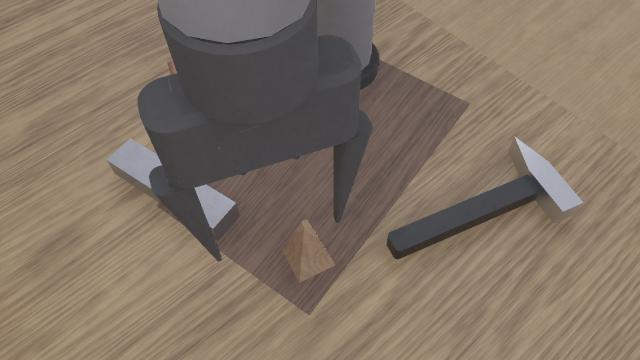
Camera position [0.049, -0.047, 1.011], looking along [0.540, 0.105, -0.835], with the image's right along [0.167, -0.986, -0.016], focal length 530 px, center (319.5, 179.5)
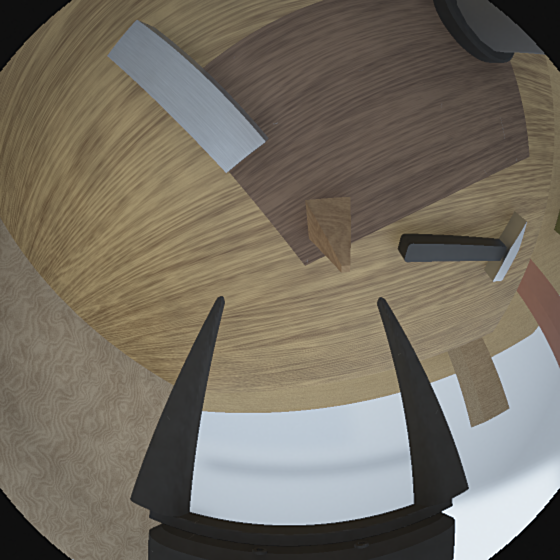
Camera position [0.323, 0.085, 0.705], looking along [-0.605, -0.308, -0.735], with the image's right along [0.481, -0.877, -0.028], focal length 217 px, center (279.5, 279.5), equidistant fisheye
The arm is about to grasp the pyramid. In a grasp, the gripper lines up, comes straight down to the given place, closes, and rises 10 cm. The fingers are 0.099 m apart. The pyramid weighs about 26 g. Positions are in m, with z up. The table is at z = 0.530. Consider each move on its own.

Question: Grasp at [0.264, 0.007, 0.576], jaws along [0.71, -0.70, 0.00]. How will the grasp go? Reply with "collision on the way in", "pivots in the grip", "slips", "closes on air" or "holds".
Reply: holds

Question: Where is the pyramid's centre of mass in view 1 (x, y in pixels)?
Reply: [307, 248]

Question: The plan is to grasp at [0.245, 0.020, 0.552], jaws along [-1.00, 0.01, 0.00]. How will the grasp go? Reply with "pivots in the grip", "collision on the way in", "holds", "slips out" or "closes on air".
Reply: slips out

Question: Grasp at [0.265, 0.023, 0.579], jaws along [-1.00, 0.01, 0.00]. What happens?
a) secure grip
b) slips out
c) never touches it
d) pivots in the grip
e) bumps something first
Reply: b
